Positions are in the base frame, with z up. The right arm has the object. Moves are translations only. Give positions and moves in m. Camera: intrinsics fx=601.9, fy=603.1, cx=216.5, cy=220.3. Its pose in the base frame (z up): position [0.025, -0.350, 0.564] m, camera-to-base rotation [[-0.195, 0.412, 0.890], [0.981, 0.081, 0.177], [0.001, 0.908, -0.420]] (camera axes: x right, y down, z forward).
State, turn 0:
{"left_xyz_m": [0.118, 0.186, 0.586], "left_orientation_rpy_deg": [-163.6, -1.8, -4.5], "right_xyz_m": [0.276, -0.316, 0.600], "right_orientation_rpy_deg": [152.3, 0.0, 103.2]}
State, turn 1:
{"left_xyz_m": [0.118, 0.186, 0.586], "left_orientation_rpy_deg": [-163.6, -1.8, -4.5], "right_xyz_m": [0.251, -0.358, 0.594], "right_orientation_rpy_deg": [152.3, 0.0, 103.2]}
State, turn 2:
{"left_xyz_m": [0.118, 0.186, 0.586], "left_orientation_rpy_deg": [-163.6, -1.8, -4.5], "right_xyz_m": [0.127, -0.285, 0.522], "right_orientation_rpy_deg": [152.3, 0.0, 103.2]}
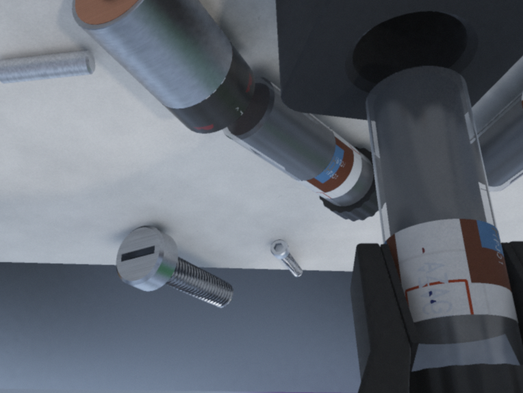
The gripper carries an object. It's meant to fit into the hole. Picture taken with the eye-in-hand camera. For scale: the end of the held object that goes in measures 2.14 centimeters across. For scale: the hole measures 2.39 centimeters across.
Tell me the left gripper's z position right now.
0.586
